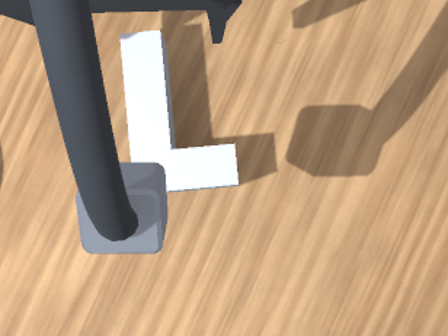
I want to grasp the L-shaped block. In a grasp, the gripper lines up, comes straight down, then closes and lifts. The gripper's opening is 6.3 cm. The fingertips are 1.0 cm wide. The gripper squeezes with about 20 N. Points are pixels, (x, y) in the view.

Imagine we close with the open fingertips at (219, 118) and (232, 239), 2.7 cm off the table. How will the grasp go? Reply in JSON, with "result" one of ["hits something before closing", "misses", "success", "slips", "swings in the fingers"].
{"result": "success"}
